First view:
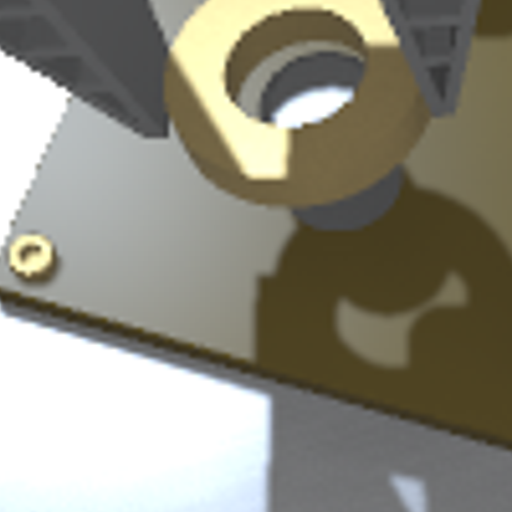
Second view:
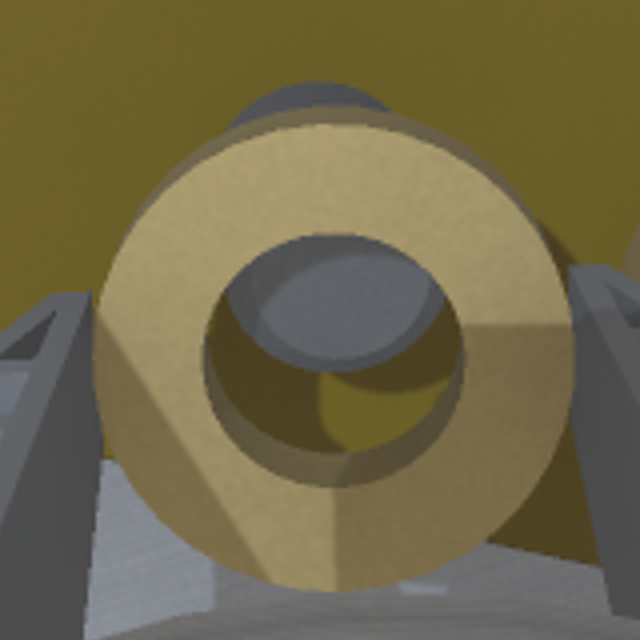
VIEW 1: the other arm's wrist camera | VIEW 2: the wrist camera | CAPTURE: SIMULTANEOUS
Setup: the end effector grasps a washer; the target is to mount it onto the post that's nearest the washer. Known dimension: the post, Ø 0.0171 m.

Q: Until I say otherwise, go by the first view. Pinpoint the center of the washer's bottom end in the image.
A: [307, 98]

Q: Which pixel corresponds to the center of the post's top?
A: [322, 101]

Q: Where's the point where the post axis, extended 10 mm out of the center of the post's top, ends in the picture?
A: [312, 60]

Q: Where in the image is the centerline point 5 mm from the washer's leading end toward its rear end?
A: [298, 74]

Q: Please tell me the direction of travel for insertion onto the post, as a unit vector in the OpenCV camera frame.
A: [0.01, 0.36, 0.93]

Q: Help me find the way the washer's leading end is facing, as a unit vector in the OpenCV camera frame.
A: [0.12, 0.47, 0.88]

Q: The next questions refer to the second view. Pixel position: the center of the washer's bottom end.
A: [334, 332]

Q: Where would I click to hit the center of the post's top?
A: [342, 276]

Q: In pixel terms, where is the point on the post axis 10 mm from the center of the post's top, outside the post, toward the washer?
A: [358, 332]

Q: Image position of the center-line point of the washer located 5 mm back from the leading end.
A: [333, 353]

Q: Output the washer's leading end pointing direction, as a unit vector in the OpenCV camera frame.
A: [0.00, -0.13, 0.99]

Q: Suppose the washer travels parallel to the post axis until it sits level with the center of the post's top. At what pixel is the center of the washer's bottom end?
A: [327, 306]

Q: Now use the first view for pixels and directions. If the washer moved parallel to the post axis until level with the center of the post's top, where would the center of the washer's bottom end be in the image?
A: [312, 117]

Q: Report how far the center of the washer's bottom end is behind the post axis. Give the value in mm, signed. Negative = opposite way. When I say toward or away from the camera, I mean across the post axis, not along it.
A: -2

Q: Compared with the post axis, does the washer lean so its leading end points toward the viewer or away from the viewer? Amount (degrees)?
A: toward, 8 degrees

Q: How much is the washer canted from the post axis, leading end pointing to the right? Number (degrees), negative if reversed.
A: 4

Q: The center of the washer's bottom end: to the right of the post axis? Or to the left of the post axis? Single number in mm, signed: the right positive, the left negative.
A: -2

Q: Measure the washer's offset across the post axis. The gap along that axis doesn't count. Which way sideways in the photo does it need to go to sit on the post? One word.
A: right

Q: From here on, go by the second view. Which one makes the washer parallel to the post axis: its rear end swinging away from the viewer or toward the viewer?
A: away

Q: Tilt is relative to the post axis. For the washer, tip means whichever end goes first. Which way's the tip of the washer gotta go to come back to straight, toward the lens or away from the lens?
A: Toward
